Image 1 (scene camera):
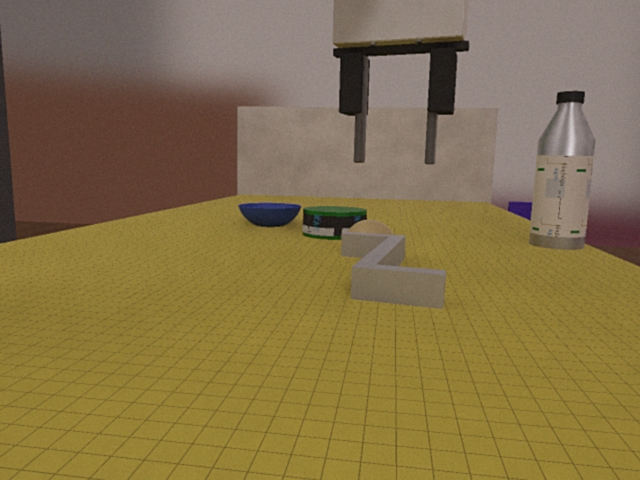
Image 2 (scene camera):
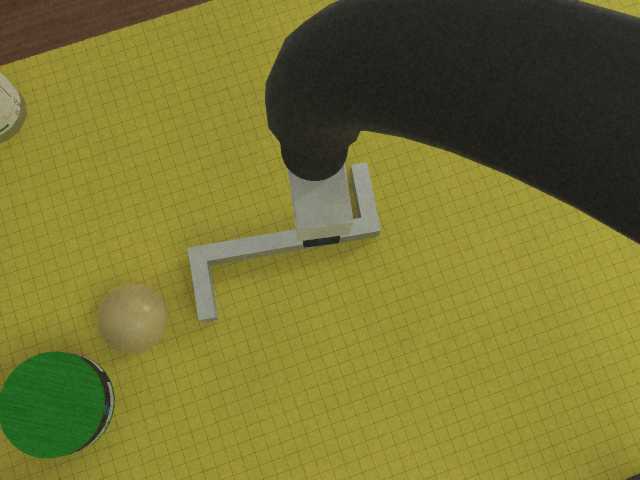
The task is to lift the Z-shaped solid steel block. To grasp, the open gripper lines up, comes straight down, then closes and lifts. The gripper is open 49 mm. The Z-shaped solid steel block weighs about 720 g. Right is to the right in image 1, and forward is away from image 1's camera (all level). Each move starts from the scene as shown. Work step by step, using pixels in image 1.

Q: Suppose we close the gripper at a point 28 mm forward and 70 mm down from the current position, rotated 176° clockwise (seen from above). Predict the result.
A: Open fingertips: (357, 243) and (414, 247)
Their height above the table: 26 mm
Way in: clear.
Between the pads: nothing. They close 3 mm short of it.
Answer: The fingers miss it, and close on air.

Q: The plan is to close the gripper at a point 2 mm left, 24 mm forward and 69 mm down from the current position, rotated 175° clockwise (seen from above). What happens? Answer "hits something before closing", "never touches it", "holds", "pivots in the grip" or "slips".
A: Open fingertips: (355, 243) and (412, 247)
Their height above the table: 27 mm
Way in: clear.
Between the pads: nothing. They close 3 mm short of it.
Answer: never touches it

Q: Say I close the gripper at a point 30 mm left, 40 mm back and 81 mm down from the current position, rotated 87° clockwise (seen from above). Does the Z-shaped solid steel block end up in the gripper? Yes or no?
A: Open fingertips: (347, 282) and (362, 268)
Their height above the table: 15 mm
Way in: a finger hits the Z-shaped solid steel block at (371, 258).
Answer: No

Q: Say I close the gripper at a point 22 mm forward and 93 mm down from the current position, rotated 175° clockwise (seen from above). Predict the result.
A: Open fingertips: (356, 270) and (413, 275)
Their height above the table: 3 mm
Way in: clear.
The fingers overlap it by 20 mm from their tips.
Width at the pads: 14 mm
Once gripped, the pads press on it head-on.
Weight: about 720 g
Center of mass: (383, 261), 5 mm horizontally from the middle of where it's gripped
The pads can hold that.
Answer: It's held firmly, and lifts cleanly.

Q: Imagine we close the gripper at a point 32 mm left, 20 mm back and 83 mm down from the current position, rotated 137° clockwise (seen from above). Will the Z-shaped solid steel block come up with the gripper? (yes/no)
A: Open fingertips: (321, 273) and (378, 269)
Their height above the table: 13 mm
Way in: a finger hits the Z-shaped solid steel block at (382, 255).
Answer: no
